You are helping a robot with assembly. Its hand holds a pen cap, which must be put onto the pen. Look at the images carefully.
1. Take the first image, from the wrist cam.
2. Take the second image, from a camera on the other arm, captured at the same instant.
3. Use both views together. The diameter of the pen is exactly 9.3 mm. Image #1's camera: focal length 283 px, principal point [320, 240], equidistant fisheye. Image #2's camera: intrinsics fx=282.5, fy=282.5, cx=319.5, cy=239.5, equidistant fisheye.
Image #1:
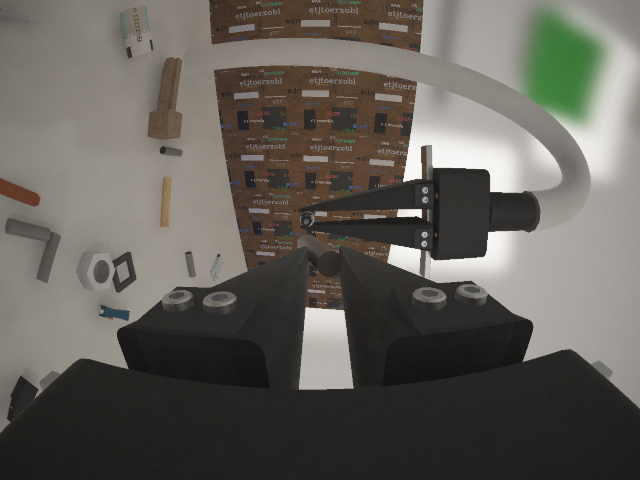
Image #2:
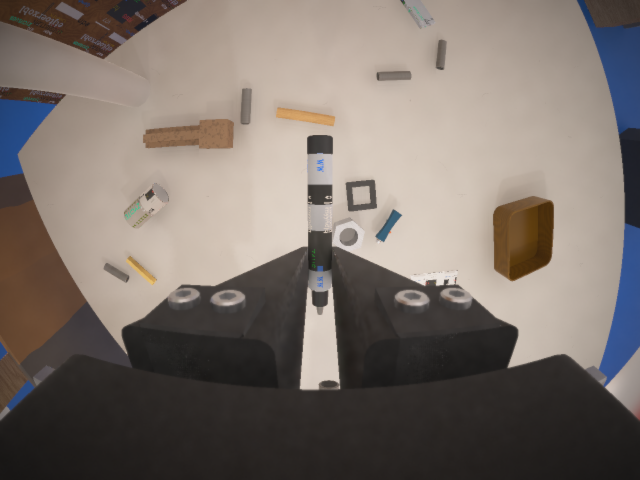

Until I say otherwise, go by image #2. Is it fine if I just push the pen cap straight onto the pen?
No. Swing the pen cap's rear end 17° further from the camera, pivoting on its leading end. Move the pen cap 5.6 mm to the left and 3.1 mm further from the camera. Then guide it straight on.

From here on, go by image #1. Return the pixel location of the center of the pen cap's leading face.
[307, 244]

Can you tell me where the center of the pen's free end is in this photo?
[305, 222]

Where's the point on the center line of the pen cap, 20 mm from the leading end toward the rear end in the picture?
[315, 251]

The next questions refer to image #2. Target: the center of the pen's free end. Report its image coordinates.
[320, 313]

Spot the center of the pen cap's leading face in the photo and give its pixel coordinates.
[329, 384]

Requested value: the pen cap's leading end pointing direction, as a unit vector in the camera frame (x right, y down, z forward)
[0.01, -1.00, 0.07]

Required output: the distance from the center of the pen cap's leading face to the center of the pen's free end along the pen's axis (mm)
48.7

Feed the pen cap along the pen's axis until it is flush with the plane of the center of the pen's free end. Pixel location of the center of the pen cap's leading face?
[330, 316]

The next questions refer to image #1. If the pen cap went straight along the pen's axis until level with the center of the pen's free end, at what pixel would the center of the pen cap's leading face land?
[310, 229]

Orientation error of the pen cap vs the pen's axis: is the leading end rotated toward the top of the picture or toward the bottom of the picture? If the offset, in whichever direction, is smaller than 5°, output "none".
none

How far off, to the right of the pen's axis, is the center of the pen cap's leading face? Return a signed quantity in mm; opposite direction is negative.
+3.5

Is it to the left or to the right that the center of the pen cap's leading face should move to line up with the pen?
Left

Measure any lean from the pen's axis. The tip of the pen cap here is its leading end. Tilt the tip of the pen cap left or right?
Right
